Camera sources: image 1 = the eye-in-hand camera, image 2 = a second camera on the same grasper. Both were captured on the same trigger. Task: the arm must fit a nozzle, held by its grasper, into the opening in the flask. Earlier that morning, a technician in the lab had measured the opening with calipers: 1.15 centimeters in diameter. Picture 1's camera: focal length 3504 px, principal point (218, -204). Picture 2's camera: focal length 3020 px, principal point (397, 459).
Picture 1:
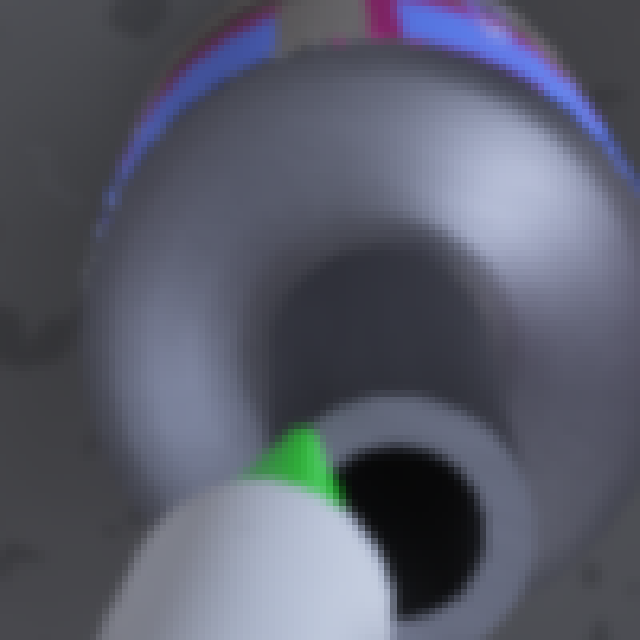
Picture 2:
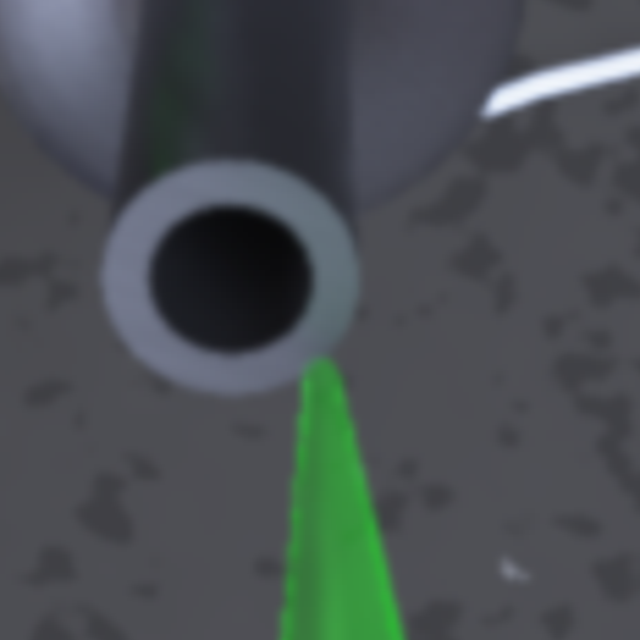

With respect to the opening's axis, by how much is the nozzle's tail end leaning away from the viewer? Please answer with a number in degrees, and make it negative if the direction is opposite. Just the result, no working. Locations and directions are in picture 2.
+5

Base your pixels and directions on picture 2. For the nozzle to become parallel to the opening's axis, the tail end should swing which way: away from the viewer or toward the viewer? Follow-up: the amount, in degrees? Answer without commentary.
Toward, 5 deg

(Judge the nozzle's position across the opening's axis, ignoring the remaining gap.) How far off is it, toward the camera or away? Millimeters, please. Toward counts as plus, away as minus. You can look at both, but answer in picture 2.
-6 mm

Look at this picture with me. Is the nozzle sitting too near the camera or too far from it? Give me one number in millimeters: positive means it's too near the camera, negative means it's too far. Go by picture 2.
-6 mm
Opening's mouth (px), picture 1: (397, 532)
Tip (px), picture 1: (301, 445)
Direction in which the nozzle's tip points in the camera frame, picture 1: [0.06, 0.04, 1.00]
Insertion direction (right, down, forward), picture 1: [0.03, -0.04, 1.00]
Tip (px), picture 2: (321, 372)
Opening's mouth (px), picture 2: (231, 279)
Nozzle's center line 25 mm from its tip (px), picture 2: (337, 581)
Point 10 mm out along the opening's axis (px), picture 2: (227, 343)
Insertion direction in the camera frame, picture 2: [-0.03, -0.47, 0.88]
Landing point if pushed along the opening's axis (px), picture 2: (320, 358)
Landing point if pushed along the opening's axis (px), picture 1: (301, 437)

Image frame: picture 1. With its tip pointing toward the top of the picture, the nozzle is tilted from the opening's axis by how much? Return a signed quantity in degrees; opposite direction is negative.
-5

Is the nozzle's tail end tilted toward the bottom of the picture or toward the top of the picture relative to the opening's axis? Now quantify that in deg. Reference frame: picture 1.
Up, 5 deg
